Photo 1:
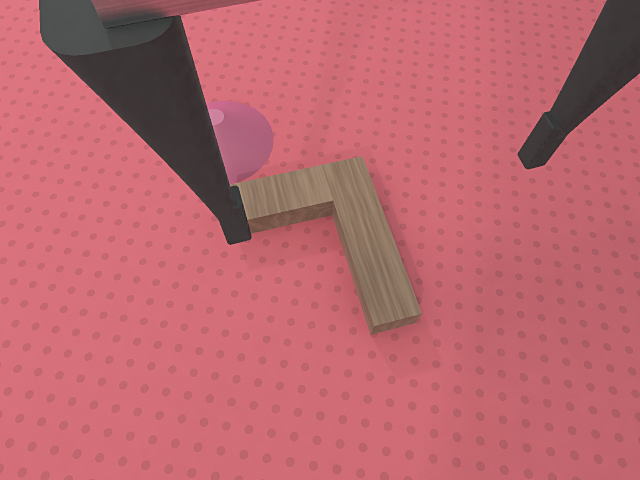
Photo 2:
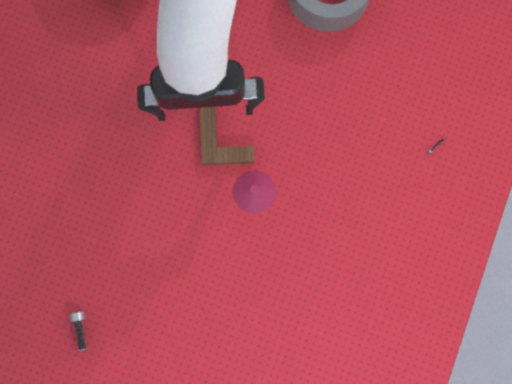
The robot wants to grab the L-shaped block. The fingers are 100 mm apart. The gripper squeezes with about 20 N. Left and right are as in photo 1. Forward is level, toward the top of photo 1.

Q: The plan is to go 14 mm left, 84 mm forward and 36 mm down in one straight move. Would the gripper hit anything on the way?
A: No
